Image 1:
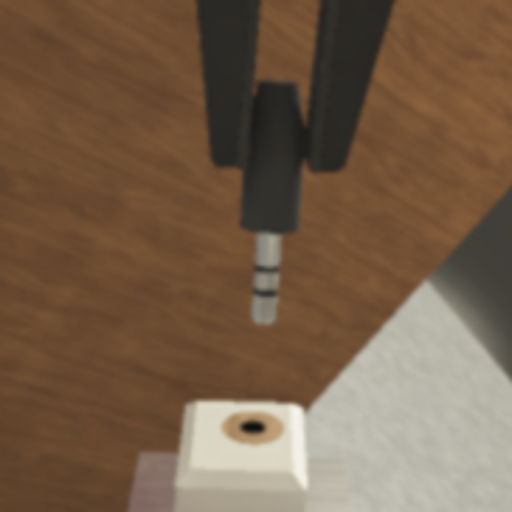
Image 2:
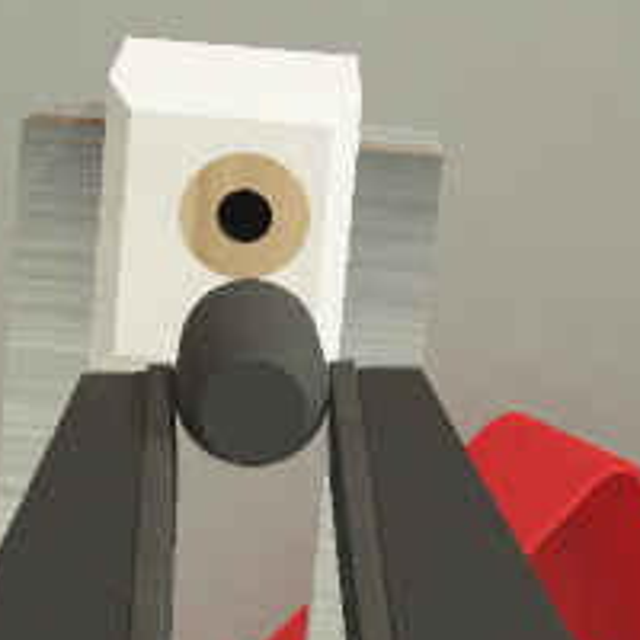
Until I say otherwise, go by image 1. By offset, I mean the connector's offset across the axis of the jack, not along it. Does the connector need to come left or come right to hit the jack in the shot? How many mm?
Left, 0.9 mm

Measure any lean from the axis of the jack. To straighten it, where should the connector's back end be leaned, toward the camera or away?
It should be leaned toward the camera.

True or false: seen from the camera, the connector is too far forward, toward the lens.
True

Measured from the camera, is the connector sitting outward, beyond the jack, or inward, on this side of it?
Inward
